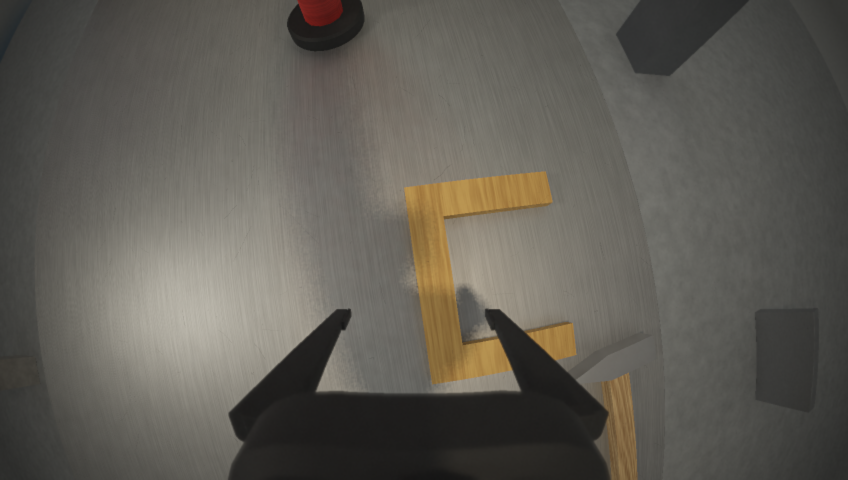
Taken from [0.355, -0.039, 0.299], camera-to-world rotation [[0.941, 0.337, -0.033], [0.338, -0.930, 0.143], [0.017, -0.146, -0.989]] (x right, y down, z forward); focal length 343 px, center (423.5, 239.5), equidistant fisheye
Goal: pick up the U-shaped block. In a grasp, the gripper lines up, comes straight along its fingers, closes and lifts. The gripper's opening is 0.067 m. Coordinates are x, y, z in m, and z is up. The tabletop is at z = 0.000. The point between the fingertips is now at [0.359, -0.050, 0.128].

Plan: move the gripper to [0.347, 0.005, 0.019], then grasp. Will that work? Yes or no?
No
